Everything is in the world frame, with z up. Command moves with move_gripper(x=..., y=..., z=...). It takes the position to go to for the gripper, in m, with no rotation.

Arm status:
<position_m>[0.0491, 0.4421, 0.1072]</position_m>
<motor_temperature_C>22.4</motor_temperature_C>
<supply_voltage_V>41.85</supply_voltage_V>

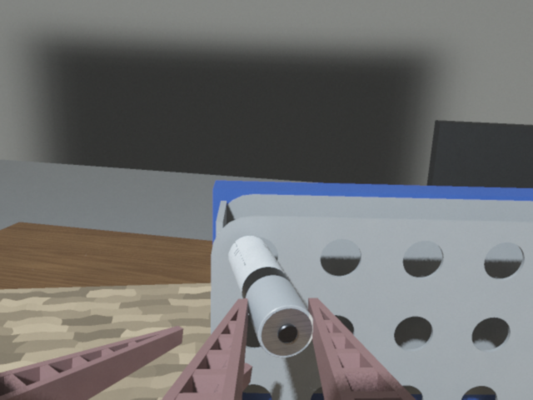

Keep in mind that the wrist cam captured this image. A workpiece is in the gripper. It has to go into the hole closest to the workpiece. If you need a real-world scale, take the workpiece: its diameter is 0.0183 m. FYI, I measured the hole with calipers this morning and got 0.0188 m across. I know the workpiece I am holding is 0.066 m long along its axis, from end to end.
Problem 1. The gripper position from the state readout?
[0.0491, 0.4421, 0.1072]
